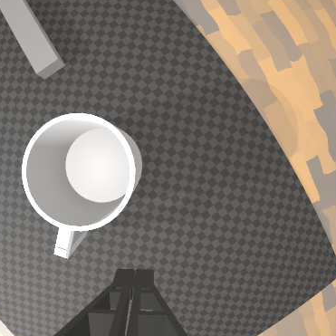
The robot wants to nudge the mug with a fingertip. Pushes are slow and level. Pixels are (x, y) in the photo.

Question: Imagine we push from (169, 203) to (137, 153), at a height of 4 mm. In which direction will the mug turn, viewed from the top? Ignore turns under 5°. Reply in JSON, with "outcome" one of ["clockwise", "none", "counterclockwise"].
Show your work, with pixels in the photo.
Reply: In the photo, it goes mostly up.
The center of mass is at (91, 174). Projected to the push's height, it's at (99, 171).
The push's line passes right of the center of mass.
Pushing up, right of the center of mass, turns it counterclockwise.
Answer: {"outcome": "counterclockwise"}
